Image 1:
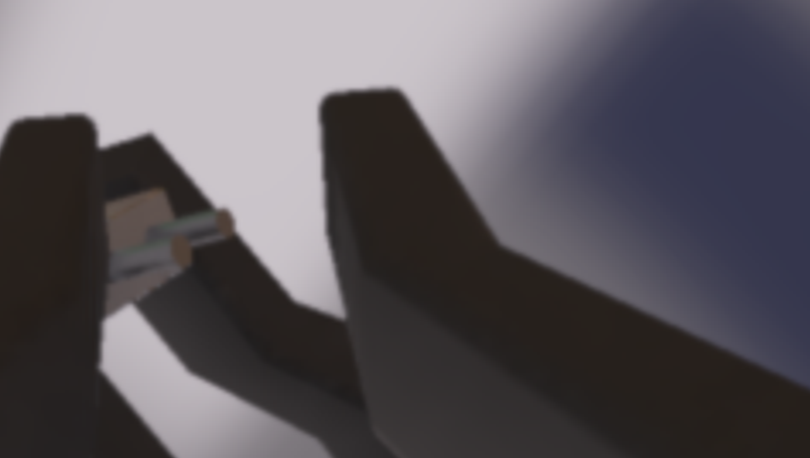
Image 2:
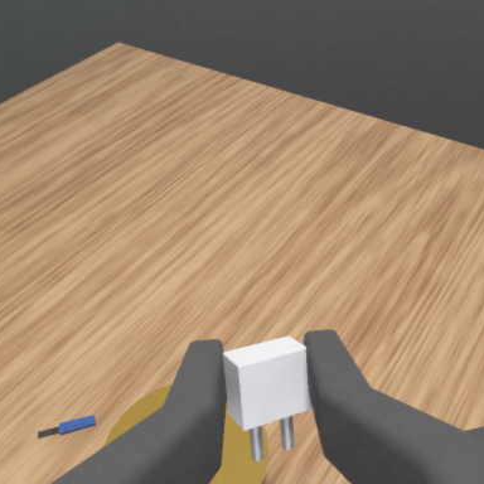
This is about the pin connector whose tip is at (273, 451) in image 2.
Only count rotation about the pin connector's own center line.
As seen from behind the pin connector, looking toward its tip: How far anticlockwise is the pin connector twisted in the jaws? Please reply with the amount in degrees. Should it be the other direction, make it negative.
24
